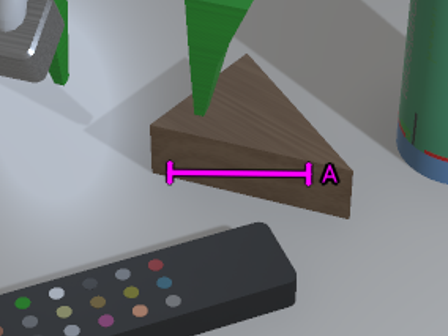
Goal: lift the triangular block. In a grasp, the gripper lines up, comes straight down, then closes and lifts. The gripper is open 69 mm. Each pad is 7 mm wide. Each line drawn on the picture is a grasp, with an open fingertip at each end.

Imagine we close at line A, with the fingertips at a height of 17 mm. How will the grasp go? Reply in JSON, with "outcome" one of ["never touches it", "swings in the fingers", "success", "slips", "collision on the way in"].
{"outcome": "collision on the way in"}
